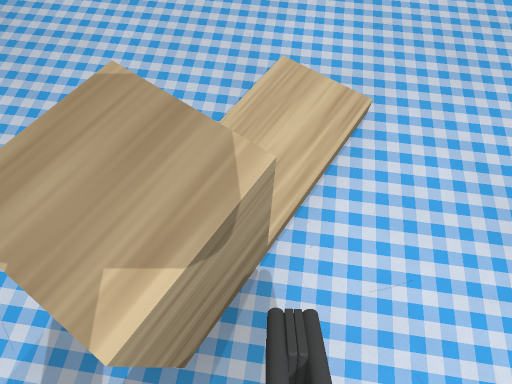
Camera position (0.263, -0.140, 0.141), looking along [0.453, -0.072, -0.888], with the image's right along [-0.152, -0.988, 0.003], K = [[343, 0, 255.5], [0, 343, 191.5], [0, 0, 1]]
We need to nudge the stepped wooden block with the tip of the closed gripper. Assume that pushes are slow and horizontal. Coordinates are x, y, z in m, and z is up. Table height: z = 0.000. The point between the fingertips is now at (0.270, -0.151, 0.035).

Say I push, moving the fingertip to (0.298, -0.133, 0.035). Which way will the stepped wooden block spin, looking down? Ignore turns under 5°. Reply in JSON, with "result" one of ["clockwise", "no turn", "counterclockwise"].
{"result": "no turn"}
